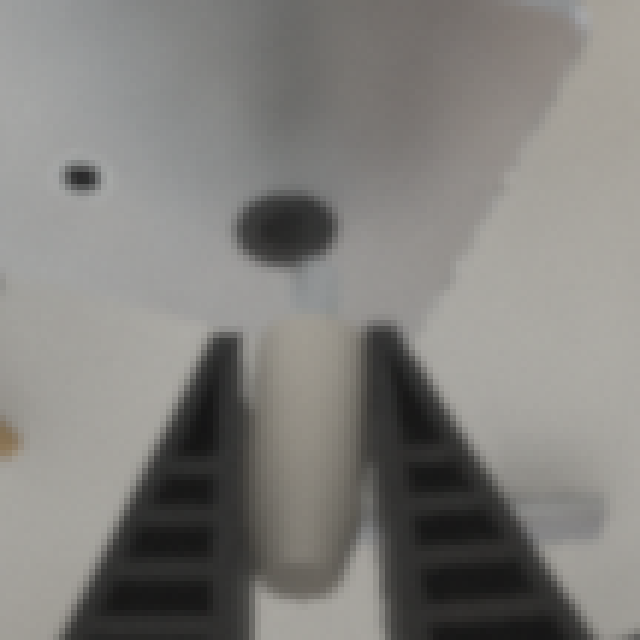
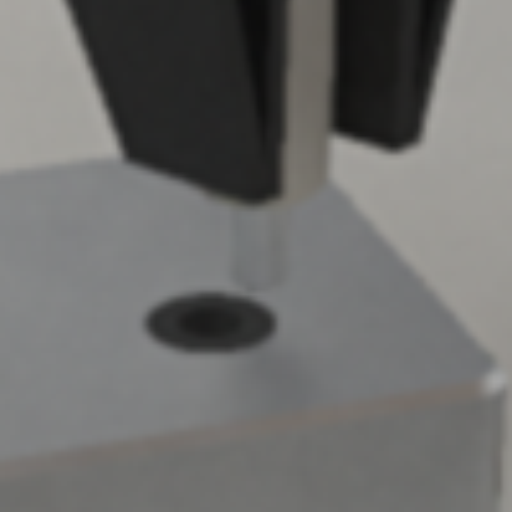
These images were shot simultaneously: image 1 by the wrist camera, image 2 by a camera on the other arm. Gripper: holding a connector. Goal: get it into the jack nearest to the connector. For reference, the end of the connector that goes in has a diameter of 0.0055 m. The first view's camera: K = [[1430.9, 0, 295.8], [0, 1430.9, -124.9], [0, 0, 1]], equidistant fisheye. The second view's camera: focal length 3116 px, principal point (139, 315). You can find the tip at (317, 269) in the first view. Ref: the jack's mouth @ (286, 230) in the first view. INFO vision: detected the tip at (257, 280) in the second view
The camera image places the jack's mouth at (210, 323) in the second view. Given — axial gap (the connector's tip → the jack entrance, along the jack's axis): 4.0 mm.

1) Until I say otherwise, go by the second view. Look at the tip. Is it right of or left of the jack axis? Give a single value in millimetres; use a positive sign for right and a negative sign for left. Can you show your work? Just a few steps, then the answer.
Tip at (257, 280), jack at (210, 323)
Gap along the axis ≈ 4.0 mm
Pushed straight in, it lands at (257, 321)
Its miss has a component of 46.6 px right
Scale that way ≈ 11.57 px/mm
Offset = 46.6 / 11.57 = 4.0 mm
=> 4.0

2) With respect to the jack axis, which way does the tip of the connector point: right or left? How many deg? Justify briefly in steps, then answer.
Tip at (257, 280)
10 mm back along its center line: (258, 182)
If it were straight, that would be at (258, 174)
The difference has a component of 0.1 px left
At about 11.88 px/mm, that's 0.1 / 11.88 = 0.0 mm
Its rear end leans asin(0.0 / 10) = 0° that way
=> 0°

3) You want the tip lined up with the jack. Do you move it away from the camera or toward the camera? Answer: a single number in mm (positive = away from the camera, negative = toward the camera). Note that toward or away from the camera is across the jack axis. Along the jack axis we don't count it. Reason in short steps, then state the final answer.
The second view: tip at (257, 280), jack at (210, 323)
The first view: tip at (317, 269), jack at (286, 230)
Let g be the gap along the axis, d the offset away from the second view's camera, and s the offset to the right in the second view
s ≈ 4.0 mm
In the second view it looks 3.7 mm out along the axis: 0.89 g + 0.46 d = 3.7
In the first view it looks 4.5 mm out along the axis: 0.67 g - 0.56 d + 0.49 s = 4.5
Solving: g = 4.0 mm, d = 0.3 mm
=> -0.3
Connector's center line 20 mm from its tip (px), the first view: (308, 418)
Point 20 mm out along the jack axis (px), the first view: (291, 361)
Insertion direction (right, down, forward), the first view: [-0.03, -0.46, 0.89]
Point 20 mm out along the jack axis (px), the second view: (211, 110)
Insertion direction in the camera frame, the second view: [0.01, 0.89, 0.46]
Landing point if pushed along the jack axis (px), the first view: (315, 245)

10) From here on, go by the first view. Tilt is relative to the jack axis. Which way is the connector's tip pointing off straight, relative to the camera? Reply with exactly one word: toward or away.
toward

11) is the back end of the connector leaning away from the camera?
yes
